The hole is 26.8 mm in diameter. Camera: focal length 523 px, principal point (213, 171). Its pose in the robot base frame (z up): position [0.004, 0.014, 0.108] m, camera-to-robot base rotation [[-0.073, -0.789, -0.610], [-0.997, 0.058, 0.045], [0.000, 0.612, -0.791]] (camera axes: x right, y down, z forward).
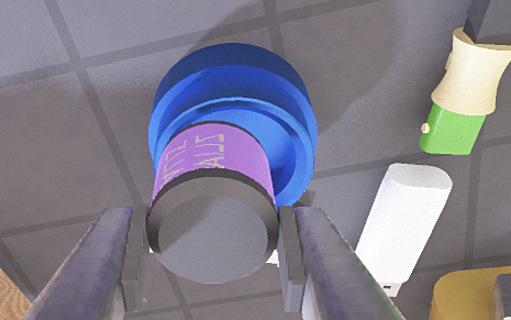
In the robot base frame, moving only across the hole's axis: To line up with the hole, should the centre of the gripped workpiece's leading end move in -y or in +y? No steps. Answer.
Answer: -y

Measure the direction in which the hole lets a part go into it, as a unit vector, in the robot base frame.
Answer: [0.00, 0.00, -1.00]

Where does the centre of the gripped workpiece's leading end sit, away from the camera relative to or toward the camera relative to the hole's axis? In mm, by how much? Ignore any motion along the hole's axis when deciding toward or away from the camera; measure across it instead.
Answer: Toward, 6 mm

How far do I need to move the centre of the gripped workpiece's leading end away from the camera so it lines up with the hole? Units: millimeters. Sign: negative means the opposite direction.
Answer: 6

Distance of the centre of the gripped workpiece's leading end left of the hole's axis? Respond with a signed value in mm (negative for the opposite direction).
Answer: 4

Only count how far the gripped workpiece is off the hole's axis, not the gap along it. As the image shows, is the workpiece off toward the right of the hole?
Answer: No

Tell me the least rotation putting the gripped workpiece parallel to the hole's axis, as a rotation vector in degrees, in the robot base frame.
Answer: [0, -8, 0]

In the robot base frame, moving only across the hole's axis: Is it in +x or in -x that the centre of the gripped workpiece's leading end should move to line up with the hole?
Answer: -x

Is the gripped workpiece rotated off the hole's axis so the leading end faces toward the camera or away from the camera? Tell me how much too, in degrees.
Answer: Away, 8°

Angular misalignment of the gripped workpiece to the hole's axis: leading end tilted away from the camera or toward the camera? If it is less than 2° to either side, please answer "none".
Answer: Away
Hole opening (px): (234, 169)
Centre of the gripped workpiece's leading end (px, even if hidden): (213, 165)
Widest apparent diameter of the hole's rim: 127 px
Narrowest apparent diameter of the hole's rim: 101 px
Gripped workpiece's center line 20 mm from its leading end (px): (213, 225)
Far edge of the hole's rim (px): (234, 215)
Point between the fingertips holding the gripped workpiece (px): (213, 219)
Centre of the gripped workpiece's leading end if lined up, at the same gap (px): (234, 186)
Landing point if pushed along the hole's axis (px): (213, 147)
